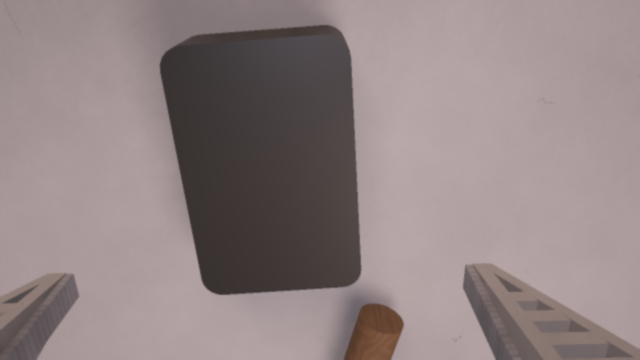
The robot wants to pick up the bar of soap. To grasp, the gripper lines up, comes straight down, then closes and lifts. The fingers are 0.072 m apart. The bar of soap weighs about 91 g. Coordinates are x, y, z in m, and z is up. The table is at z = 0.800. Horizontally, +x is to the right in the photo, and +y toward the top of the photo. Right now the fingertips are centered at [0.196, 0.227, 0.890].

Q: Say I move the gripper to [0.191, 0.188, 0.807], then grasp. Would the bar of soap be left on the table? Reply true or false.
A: false
